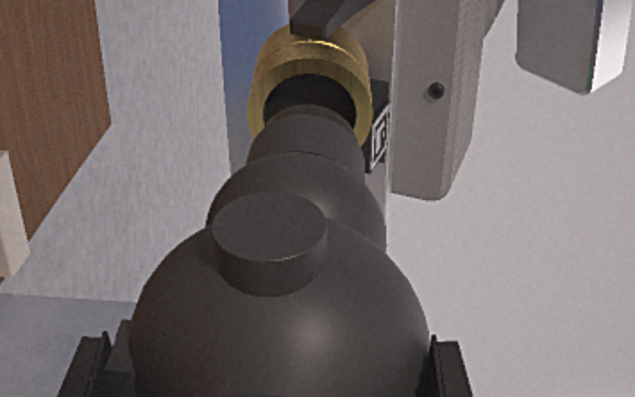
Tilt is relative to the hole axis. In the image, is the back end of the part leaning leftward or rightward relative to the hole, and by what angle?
Leftward, 3°
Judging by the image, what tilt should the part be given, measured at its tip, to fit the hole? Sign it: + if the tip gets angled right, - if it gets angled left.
-3°
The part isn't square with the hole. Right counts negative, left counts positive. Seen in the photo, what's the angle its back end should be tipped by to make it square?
-3°
